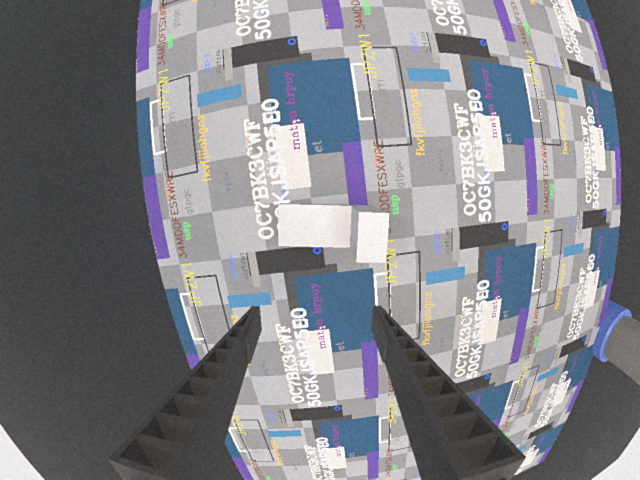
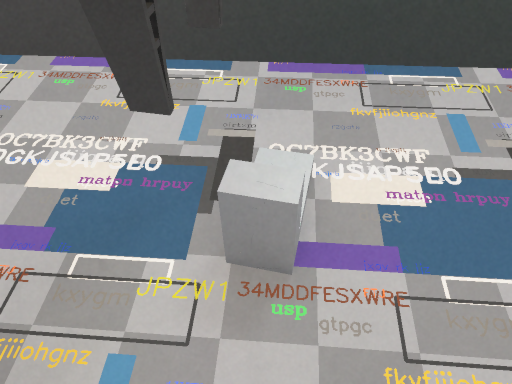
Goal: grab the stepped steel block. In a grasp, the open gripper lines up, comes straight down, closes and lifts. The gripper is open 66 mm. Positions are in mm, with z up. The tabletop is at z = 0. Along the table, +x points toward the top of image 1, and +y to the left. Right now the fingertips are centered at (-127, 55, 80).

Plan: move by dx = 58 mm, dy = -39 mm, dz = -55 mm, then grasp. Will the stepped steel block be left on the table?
No.

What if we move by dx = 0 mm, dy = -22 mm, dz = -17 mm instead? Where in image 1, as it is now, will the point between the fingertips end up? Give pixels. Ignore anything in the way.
(351, 306)

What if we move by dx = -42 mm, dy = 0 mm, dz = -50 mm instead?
(316, 335)
